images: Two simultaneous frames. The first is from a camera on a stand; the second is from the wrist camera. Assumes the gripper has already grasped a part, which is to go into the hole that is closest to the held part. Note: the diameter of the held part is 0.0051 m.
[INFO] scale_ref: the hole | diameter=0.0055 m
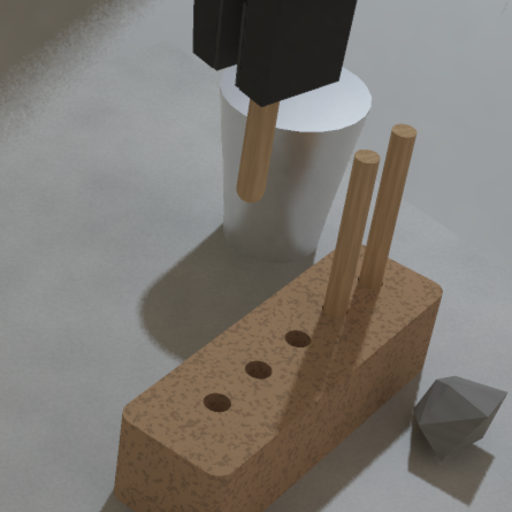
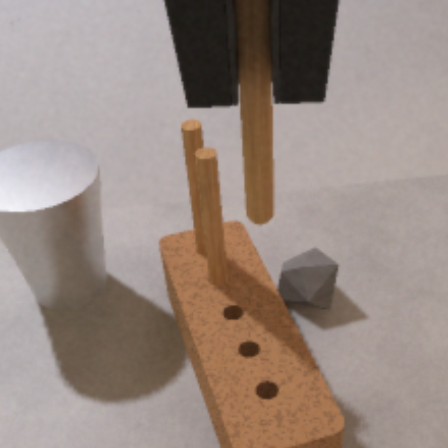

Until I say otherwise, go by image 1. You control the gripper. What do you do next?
It's lined up and straight, so guide it straight in.
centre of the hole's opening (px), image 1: (217, 402)
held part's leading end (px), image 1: (248, 200)
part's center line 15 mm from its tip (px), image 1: (260, 128)
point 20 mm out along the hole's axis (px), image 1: (229, 324)
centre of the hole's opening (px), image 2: (267, 390)
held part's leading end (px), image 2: (260, 221)
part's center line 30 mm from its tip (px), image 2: (254, 57)
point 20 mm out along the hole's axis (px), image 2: (264, 330)
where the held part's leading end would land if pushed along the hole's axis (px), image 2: (267, 390)
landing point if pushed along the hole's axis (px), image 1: (216, 402)
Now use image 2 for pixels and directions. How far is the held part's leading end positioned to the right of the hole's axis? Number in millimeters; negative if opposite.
0.0
